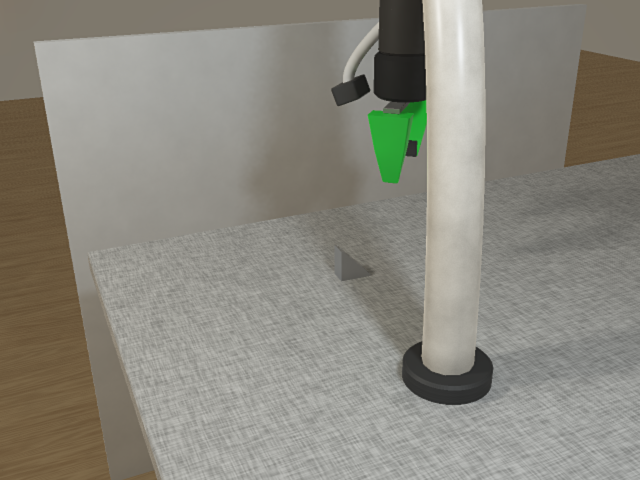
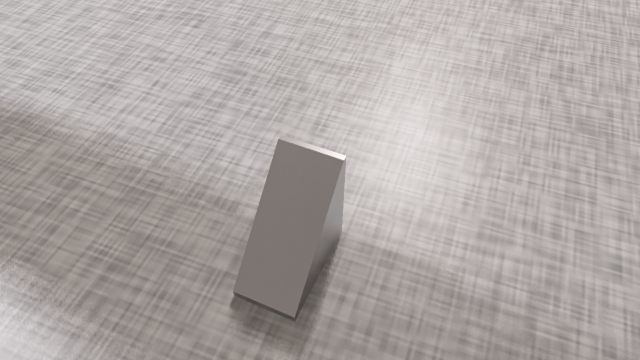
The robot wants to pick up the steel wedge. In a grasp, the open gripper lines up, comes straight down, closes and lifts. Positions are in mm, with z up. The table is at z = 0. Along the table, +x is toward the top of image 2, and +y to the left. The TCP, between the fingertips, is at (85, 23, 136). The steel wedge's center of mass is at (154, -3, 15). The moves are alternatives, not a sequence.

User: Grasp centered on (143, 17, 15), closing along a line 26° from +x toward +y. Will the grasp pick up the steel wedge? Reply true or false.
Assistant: false

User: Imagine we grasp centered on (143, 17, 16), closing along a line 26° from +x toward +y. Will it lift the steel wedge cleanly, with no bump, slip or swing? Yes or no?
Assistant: No

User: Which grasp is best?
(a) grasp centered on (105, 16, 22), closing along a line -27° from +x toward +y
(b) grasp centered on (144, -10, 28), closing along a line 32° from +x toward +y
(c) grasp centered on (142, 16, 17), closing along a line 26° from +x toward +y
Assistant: (b)
